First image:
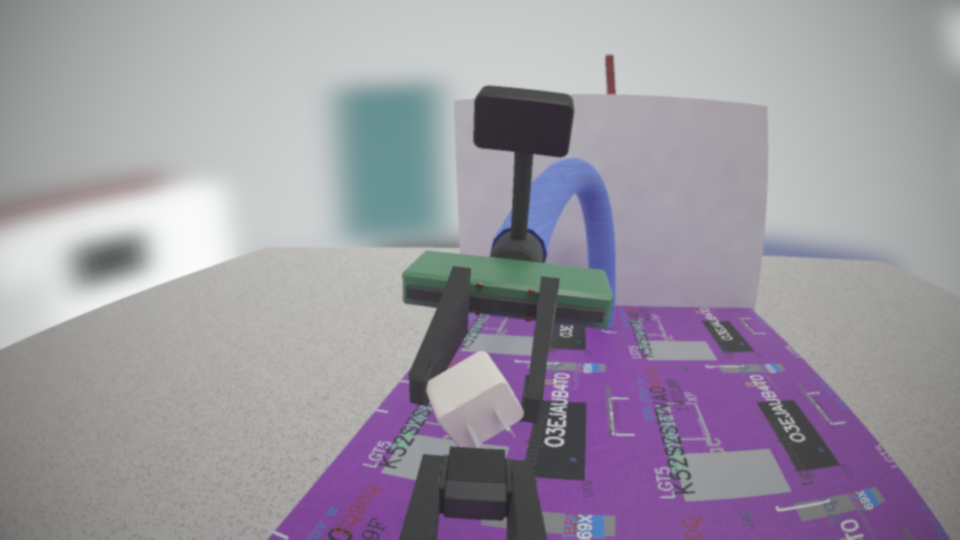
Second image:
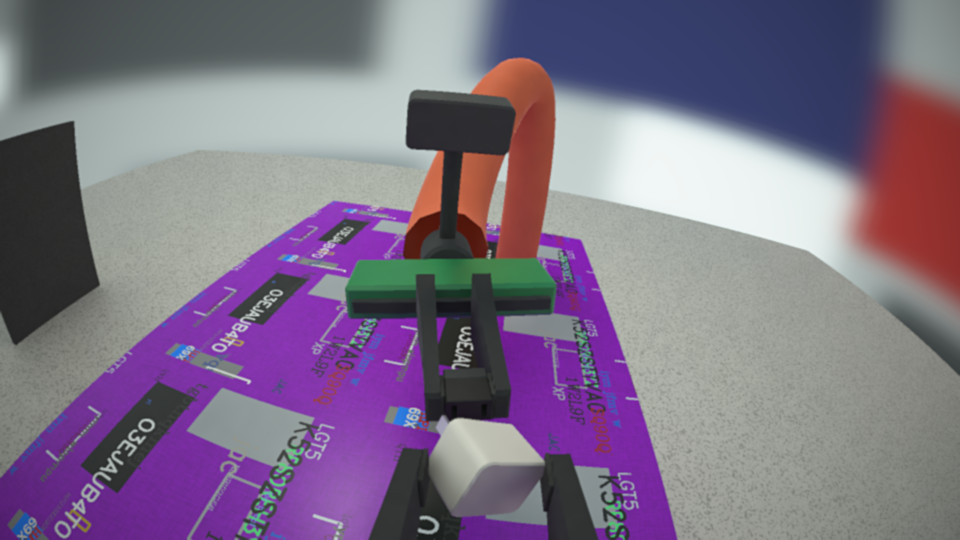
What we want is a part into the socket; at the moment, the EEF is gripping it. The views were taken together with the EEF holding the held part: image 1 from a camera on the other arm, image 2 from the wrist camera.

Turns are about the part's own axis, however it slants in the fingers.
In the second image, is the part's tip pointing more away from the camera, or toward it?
Away

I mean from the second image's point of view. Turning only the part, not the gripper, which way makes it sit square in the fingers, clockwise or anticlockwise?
Anticlockwise

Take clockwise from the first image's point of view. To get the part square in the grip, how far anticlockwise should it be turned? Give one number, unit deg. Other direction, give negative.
-29

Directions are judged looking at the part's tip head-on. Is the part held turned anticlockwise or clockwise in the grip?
Anticlockwise

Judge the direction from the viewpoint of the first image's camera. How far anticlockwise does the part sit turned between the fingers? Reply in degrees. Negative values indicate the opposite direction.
29
